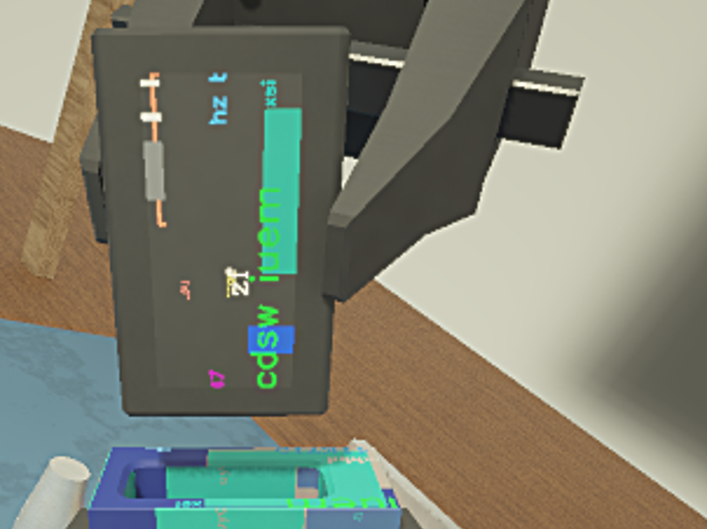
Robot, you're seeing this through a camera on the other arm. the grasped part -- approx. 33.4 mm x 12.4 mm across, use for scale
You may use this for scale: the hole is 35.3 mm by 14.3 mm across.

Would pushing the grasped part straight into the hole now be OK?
Yes. It's lined up and straight, so slide it straight in.
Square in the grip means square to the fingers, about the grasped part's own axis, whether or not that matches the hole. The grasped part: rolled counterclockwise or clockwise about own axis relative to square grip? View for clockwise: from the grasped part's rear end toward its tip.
counterclockwise
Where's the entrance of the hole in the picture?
[226, 478]
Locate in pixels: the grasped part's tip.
[225, 405]
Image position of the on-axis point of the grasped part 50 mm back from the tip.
[221, 43]
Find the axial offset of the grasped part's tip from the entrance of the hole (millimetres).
13.3 mm
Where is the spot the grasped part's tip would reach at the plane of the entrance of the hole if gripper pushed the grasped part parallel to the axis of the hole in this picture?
[226, 477]
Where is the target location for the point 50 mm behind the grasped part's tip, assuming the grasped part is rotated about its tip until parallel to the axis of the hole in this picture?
[223, 43]
